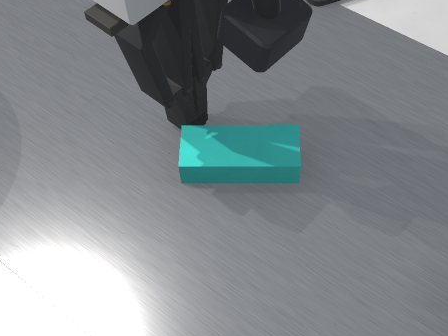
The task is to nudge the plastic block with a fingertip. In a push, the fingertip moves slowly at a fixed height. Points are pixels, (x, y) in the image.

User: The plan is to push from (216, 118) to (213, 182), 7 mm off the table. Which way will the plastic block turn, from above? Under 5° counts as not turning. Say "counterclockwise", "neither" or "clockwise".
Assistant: counterclockwise
